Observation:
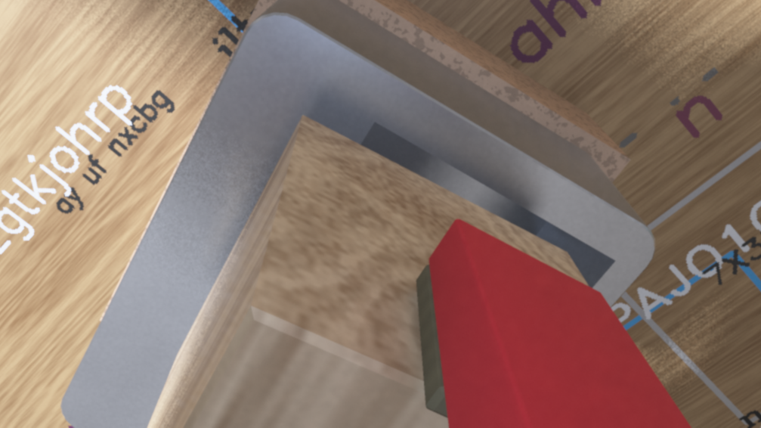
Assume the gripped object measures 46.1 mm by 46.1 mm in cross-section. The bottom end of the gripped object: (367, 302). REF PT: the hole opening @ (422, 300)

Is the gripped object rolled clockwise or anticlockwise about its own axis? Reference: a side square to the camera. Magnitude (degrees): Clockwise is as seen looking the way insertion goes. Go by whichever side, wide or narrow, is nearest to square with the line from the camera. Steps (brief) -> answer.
Across its leading end, its midline runs from (239, 243) to (483, 355)
Square to the camera, that would run from (227, 307) to (505, 297)
So it's rolled about 30° clockwise
So: 30° clockwise

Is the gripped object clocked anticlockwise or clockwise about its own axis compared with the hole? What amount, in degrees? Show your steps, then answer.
Across its leading end, its midline runs from (239, 243) to (483, 355)
Matched to the hole, that would run from (241, 240) to (481, 358)
So it's rolled about 2° anticlockwise
So: 2° anticlockwise

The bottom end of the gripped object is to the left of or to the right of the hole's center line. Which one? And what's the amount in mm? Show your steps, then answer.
Leading end at (367, 302), hole at (422, 300)
Gap along the axis ≈ 10.5 mm
Pushed straight in, it lands at (369, 269)
Its miss has a component of 52.5 px to the left
Scale that way ≈ 5.62 px/mm
Offset = 52.5 / 5.62 = 9.3 mm
So: 9.3 mm left

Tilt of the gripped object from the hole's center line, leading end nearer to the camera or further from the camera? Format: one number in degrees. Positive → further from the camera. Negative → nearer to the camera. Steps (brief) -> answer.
If it were straight, the gripped object would be seen about 33° from end-on
It's seen about 32° from end-on
Its rear end leans 33 - 32 = 1° nearer to the camera, so its leading end points further from the camera
So: 1

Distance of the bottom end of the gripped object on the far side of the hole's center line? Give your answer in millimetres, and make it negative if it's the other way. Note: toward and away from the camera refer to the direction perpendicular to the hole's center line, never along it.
-6.7

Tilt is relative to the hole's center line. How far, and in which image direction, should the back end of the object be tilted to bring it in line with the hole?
3° to the left

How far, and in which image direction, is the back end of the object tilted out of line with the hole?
3° to the right

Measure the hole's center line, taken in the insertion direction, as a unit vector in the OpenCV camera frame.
[0.01, -0.42, 0.91]

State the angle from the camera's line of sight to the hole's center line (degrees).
33

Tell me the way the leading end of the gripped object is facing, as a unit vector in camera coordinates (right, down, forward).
[-0.04, -0.40, 0.91]
